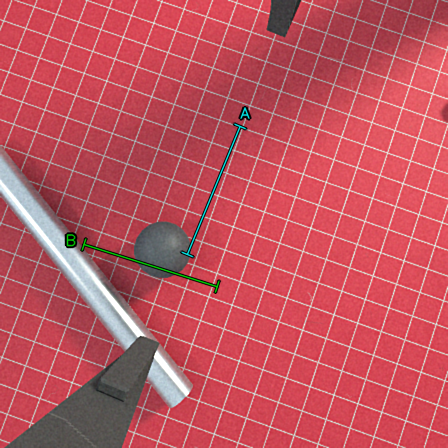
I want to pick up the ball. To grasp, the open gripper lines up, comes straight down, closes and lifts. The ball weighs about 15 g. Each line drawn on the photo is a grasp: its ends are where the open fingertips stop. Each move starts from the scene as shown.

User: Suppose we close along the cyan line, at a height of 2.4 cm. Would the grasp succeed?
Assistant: No

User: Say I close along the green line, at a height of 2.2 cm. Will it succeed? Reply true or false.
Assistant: false
